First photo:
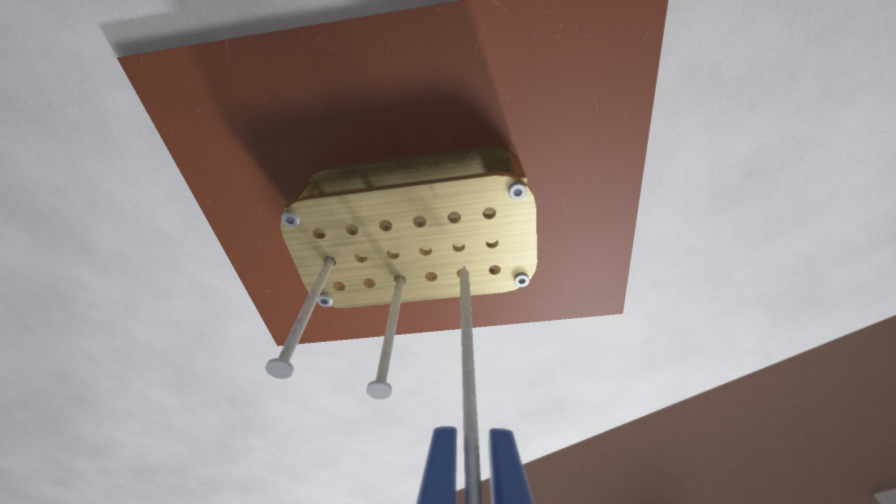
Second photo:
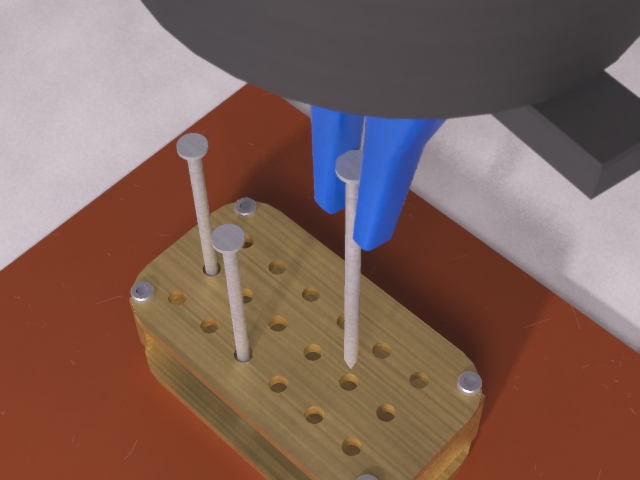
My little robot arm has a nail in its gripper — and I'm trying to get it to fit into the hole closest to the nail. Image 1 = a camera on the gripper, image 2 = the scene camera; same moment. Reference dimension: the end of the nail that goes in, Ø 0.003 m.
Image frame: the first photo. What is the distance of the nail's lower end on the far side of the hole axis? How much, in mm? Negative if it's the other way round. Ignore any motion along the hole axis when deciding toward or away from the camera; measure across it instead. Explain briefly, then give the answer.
The first photo: tip at (464, 266), hole at (458, 246)
The second photo: tip at (350, 367), hole at (348, 382)
Let g be the gap along the axis, d the offset away from the first photo's camera, and s the offset to the right in the first photo
s ≈ 1.6 mm
In the first photo it looks 6.1 mm out along the axis: 0.55 g + 0.84 d - 0.01 s = 6.1
In the second photo it looks 3.1 mm out along the axis: 0.47 g - 0.59 d - 0.65 s = 3.1
Solving: g = 9.9 mm, d = 0.8 mm
Answer: 0.8
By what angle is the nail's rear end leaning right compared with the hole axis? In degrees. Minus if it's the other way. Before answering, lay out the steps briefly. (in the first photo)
Tip at (464, 266)
50 mm back along its center line: (469, 407)
If it were straight, that would be at (468, 406)
The difference has a component of 1.0 px right
At about 4.79 px/mm, that's 1.0 / 4.79 = 0.2 mm
Its rear end leans asin(0.2 / 50) = 0° that way
Answer: 0
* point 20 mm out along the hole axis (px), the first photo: (459, 284)
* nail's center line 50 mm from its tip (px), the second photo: (353, 236)
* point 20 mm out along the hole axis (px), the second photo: (349, 337)
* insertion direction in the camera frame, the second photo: [0.01, 0.57, 0.82]
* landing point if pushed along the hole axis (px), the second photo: (350, 389)
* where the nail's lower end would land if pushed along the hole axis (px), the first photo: (463, 248)
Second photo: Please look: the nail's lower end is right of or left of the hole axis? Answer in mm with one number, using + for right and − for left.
0.4
